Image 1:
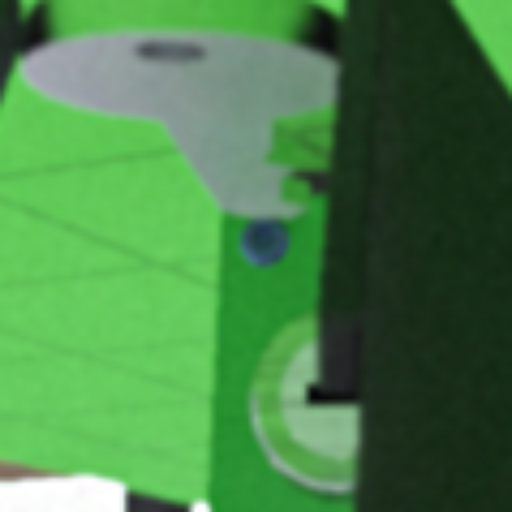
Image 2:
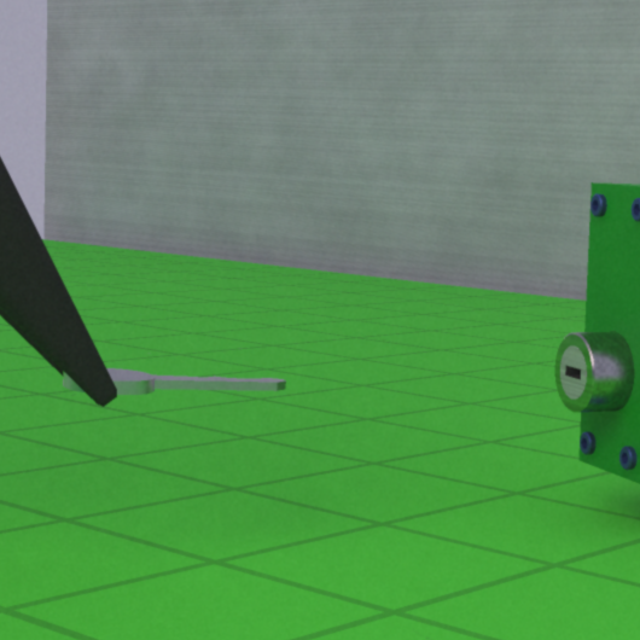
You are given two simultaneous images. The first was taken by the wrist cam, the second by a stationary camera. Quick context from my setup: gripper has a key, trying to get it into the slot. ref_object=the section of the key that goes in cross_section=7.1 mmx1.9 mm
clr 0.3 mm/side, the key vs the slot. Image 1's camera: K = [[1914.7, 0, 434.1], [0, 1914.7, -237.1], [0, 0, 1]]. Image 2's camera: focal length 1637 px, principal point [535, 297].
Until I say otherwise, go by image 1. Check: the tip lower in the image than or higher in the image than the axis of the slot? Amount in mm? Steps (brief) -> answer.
Tip at [273, 205], slot at [340, 394]
Gap along the axis ≈ 74.1 mm
Pushed straight in, it lands at [333, 390]
Its miss has a component of 4.5 px toward the top of the picture
Scale that way ≈ 9.44 px/mm
Offset = 4.5 / 9.44 = 0.5 mm
So: Higher, 0.5 mm
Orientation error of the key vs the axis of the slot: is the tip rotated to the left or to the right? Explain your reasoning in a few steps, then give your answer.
Tip at [273, 205]
30 mm back along its center line: [212, 97]
If it were straight, that would be at [230, 72]
The difference has a component of 17.2 px to the left
At about 16.16 px/mm, that's 17.2 / 16.16 = 1.1 mm
Its rear end leans asin(1.1 / 30) = 2° that way, so its tip points to the right
So: Right
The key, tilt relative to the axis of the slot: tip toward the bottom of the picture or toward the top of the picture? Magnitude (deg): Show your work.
Tip at [273, 205]
30 mm back along its center line: [212, 97]
If it were straight, that would be at [230, 72]
The difference has a component of 25.1 px toward the bottom of the picture
At about 15.55 px/mm, that's 25.1 / 15.55 = 1.6 mm
Its rear end leans asin(1.6 / 30) = 3° that way, so its tip points toward the top of the picture
So: Up, 3 degrees
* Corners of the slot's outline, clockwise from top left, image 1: [305, 382], [375, 382], [375, 406], [304, 407]
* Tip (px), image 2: [284, 384]
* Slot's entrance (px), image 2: [573, 372]
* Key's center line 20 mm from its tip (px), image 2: [196, 382]
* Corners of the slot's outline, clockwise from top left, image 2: [565, 365], [581, 369], [580, 380], [565, 375]
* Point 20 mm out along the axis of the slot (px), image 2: [500, 374]
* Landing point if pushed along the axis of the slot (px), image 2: [574, 374]
